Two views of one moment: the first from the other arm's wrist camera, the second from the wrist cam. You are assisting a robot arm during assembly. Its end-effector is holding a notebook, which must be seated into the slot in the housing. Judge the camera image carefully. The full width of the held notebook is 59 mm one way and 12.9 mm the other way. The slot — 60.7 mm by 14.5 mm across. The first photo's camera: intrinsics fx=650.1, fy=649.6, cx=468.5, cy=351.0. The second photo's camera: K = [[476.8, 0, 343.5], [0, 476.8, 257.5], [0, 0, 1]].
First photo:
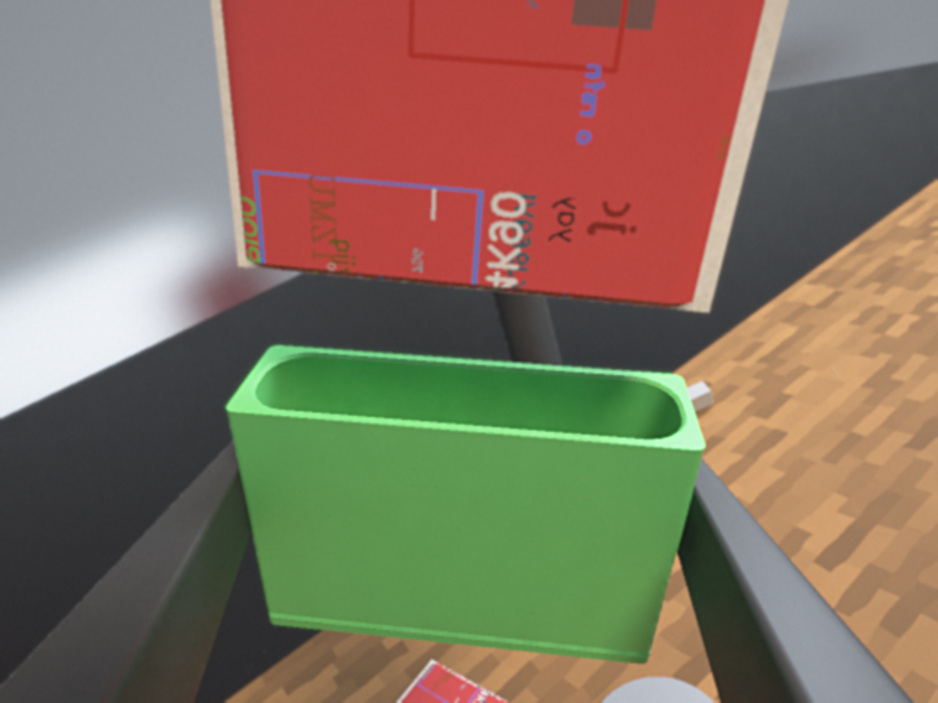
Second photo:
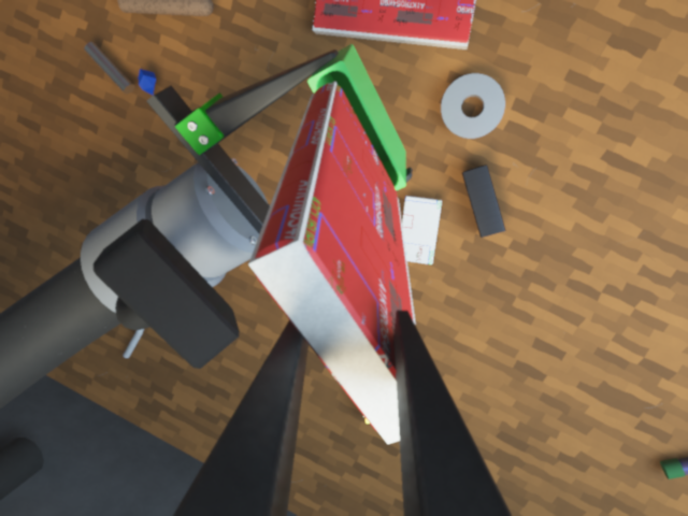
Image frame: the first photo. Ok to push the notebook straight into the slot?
Not yet. Swing the notebook's rear end 2° to the left and 3° nearer to the camera, pivoting on its tip. Then slide it straight in.
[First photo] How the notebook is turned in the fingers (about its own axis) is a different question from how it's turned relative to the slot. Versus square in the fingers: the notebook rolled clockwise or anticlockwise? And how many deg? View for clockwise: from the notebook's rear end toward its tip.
Anticlockwise, 30°
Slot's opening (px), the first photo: (465, 392)
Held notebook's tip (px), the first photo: (468, 272)
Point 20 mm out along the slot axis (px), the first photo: (468, 262)
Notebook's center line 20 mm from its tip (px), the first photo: (479, 110)
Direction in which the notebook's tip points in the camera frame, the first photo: [-0.06, 0.89, 0.46]
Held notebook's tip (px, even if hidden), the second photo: (357, 148)
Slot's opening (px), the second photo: (359, 135)
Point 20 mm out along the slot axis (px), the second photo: (355, 150)
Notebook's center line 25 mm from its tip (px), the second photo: (356, 171)
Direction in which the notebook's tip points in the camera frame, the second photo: [0.04, -0.54, 0.84]
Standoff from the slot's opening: 18.3 mm
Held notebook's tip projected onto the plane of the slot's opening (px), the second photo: (360, 135)
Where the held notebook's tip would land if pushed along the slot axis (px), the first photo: (465, 389)
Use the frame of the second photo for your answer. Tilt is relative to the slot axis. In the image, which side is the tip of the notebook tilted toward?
Left
